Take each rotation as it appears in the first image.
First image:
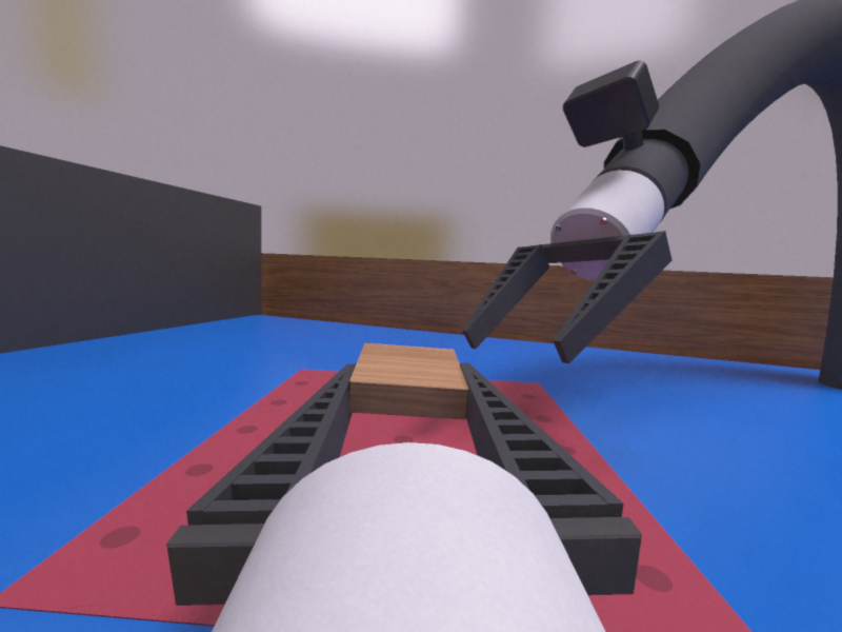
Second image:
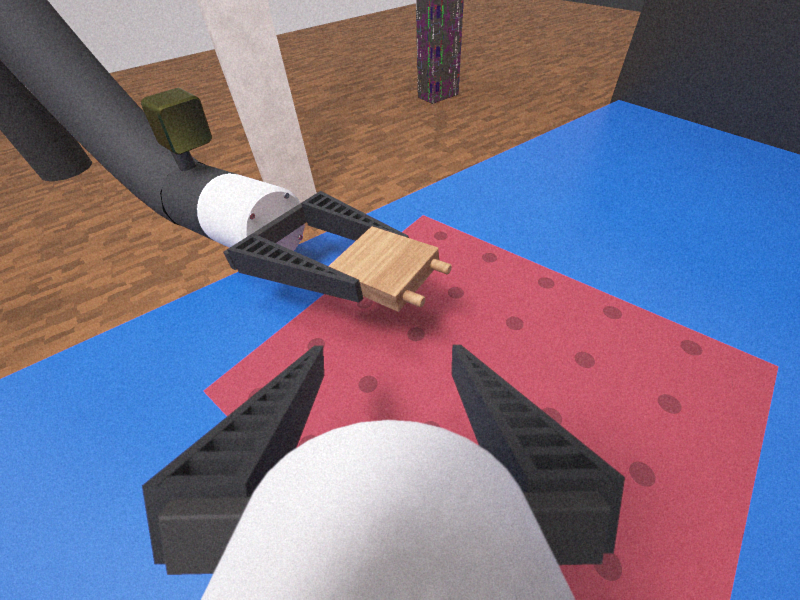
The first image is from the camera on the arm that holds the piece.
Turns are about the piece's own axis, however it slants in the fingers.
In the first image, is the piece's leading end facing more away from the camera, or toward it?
away
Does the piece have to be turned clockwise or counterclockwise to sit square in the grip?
counterclockwise
